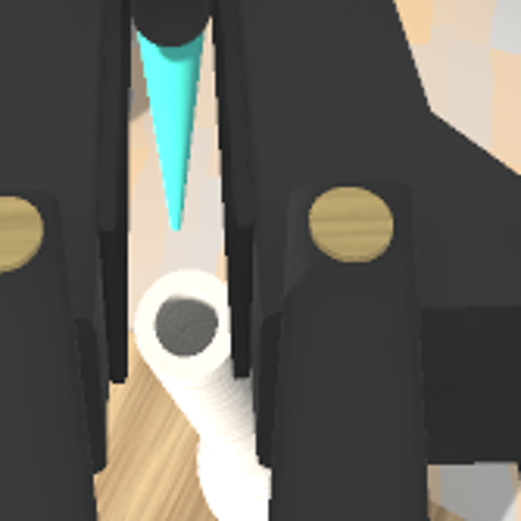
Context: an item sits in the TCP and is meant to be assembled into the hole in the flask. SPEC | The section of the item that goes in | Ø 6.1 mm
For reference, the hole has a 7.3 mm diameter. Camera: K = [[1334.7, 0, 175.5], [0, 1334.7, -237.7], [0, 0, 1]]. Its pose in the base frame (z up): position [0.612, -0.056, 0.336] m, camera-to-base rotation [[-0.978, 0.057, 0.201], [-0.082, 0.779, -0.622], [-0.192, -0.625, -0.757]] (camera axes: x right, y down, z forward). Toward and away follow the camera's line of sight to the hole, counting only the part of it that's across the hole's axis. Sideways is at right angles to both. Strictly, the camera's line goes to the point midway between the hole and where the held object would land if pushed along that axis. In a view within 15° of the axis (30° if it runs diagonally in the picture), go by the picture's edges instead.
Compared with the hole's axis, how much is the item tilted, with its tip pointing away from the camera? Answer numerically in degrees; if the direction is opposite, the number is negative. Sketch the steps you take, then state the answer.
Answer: Tip at [176, 225]
30 mm back along its center line: [173, 111]
If it were straight, that would be at [116, 113]
The difference has a component of 25.5 px nearer to the camera
At about 9.32 px/mm, that's 25.5 / 9.32 = 2.7 mm
Its top leans asin(2.7 / 30) = 5° that way, so its tip points further from the camera
Answer: 5
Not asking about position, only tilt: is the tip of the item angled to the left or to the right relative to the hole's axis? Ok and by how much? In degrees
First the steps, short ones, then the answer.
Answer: Tip at [176, 225]
30 mm back along its center line: [173, 111]
If it were straight, that would be at [116, 113]
The difference has a component of 49.8 px to the right
At about 10.41 px/mm, that's 49.8 / 10.41 = 4.8 mm
Its top leans asin(4.8 / 30) = 9° that way, so its tip points to the left
Answer: 9° left
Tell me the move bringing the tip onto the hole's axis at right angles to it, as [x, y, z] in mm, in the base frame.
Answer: [-0.7, 8.8, 0.0]
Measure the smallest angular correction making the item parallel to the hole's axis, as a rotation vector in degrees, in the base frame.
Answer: [-1, 11, 0]
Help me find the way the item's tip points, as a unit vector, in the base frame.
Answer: [0.18, 0.01, -0.98]
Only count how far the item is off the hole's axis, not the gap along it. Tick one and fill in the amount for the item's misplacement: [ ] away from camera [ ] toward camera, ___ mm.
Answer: Away from camera, 7.7 mm
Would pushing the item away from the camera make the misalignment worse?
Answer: Yes
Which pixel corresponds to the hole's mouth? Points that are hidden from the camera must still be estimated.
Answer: [186, 323]
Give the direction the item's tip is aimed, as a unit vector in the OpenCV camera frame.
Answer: [0.01, 0.64, 0.77]
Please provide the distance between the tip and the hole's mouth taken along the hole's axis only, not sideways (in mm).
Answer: 6.5
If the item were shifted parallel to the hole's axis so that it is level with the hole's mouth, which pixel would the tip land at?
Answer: [186, 245]
